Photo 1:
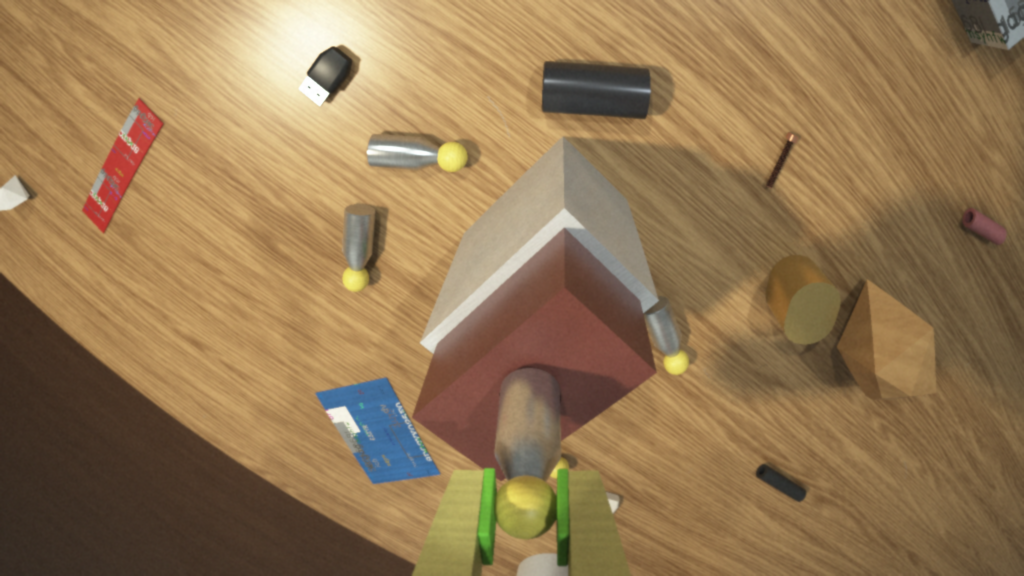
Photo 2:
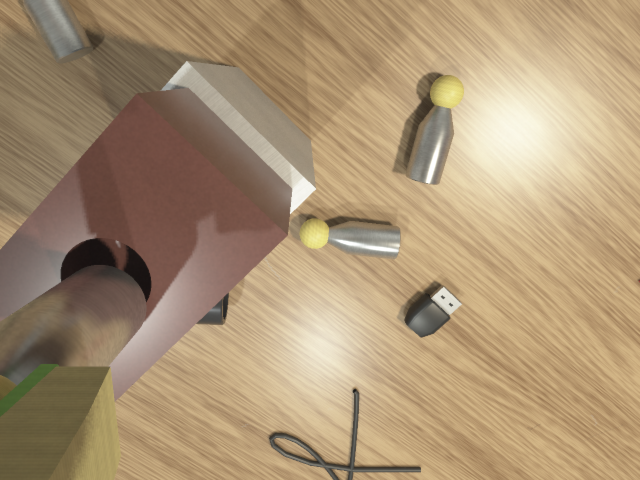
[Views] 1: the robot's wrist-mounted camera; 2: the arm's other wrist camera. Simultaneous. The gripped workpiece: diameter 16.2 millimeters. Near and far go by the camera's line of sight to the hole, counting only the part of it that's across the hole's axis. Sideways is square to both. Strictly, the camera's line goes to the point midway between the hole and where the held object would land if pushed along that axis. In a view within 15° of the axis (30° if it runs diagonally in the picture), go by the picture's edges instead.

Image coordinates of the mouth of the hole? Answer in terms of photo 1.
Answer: [530, 398]
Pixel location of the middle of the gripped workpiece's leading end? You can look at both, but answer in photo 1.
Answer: [530, 389]
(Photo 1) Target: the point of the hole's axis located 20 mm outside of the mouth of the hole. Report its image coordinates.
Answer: [525, 447]
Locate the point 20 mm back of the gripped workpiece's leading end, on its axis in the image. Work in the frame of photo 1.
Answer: [528, 443]
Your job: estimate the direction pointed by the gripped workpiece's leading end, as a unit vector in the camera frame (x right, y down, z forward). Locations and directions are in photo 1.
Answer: [0.05, -0.52, 0.85]
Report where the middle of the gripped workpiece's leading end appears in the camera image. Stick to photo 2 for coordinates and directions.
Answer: [105, 304]
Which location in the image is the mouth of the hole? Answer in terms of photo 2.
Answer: [106, 280]
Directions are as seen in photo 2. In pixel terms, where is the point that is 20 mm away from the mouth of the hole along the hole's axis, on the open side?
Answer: [57, 330]
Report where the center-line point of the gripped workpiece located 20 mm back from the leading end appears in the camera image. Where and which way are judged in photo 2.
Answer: [50, 352]
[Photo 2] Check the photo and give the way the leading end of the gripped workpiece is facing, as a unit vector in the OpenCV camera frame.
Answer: [0.00, -0.25, 0.97]
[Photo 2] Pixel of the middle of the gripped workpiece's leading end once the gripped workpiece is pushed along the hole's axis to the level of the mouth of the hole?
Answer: [108, 300]
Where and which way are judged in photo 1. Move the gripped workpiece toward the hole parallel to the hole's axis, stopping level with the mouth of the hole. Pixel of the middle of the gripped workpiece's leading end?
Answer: [530, 386]
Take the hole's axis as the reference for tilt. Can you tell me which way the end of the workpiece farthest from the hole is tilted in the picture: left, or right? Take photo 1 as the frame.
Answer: Right
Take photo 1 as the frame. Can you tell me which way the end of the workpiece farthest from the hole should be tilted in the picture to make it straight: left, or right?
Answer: Left
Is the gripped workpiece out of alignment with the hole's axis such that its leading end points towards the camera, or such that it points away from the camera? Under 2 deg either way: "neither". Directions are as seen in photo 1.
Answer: towards
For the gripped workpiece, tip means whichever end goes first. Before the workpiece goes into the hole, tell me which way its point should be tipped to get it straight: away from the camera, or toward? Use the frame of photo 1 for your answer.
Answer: Away
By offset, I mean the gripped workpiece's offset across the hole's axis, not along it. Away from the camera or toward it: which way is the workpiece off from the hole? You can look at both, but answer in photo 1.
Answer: toward
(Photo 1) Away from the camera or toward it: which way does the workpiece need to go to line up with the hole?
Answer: away
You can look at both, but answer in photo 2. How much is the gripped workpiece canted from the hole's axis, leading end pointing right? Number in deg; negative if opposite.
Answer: 4
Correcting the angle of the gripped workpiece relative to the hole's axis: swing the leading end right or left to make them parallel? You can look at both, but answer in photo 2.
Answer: left
